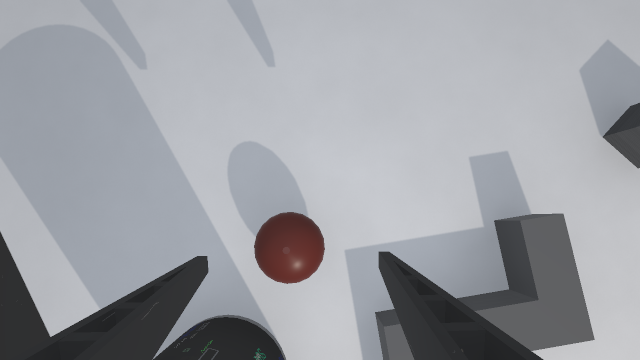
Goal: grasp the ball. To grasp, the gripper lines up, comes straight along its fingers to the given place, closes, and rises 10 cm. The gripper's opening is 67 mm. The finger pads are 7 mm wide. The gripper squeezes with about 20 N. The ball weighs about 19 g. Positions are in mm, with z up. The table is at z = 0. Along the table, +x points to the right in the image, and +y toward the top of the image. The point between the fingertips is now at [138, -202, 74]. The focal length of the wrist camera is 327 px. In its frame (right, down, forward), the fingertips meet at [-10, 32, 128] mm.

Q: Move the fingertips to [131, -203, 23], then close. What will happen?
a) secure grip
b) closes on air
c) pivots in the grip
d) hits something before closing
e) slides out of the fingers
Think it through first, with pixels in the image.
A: Open fingertips: [226, 252] and [349, 249]
Their height above the table: 23 mm
Way in: clear.
The fingers overlap it by 15 mm from their tips.
Width at the pads: 37 mm
Once gripped, the pads press on it about 10° from head-on.
Weight: about 19 g
Center of mass: [289, 247]
The pads can hold that.
Answer: a

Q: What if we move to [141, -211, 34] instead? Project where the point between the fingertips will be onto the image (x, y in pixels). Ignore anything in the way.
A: [305, 268]

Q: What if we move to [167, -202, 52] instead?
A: [360, 255]

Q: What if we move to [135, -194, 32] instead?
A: [292, 234]

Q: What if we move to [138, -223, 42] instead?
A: [297, 297]

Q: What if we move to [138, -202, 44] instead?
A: [298, 252]

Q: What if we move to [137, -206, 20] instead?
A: [297, 255]

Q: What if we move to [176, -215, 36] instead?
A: [374, 278]
